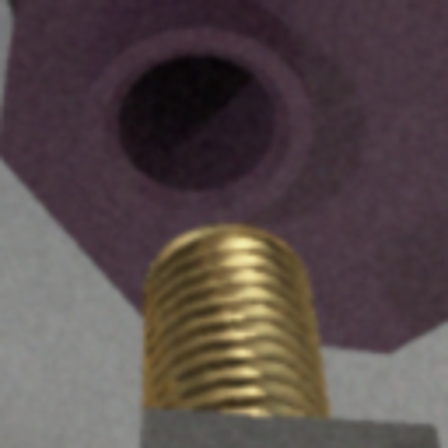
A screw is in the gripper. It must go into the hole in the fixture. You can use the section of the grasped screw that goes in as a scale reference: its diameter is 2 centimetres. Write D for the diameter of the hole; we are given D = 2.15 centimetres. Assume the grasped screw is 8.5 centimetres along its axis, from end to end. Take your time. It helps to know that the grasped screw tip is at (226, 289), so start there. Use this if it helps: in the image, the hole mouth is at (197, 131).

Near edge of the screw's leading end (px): (222, 224)
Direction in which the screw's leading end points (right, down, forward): [-0.08, -0.49, 0.87]
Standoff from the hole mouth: 35.5 mm
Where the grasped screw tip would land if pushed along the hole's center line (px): (214, 137)
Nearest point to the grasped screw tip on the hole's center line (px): (206, 283)
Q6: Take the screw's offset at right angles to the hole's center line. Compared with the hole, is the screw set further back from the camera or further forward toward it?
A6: Further back
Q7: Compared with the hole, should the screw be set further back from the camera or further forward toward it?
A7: Further forward
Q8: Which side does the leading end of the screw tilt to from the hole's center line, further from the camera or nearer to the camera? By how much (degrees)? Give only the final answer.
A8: 0.0 degrees
